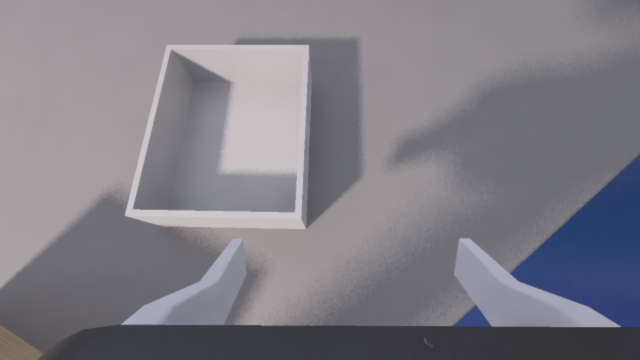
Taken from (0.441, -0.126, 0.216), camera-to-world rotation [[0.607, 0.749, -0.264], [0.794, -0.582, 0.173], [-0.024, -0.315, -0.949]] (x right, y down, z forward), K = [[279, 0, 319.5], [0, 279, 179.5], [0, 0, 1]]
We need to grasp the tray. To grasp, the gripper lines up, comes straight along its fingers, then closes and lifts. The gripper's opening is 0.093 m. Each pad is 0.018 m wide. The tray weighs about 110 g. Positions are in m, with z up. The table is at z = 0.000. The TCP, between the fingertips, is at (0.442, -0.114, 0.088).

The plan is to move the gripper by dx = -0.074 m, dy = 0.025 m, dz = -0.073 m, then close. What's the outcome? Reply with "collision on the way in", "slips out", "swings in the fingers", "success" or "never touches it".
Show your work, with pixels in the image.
Open fingertips: (247, 163) and (367, 162)
Their height above the table: 0.015 m
Way in: clear.
The fingers overlap it by 0.040 m from their tips.
Width at the pads: 0.003 m
Once gripped, the pads press on it head-on.
Weight: about 110 g
Center of mass: (238, 139)
The pads can hold that.
Answer: success

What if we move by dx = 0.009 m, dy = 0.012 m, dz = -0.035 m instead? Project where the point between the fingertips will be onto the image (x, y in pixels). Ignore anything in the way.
(372, 260)
